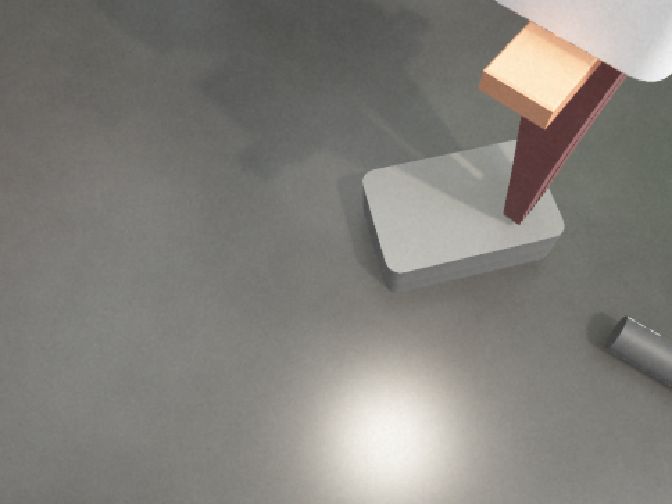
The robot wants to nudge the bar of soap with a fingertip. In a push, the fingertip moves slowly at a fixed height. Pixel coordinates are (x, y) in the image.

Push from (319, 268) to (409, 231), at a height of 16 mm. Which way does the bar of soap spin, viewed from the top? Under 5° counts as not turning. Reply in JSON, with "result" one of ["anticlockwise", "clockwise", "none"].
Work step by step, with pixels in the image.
In the image, it goes mostly right.
The center of mass is at (457, 215). Projected to the push's height, it's at (459, 210).
The push's line passes through the center of mass.
Pushing right, through the center of mass, slides it with almost no turn.
Answer: {"result": "none"}
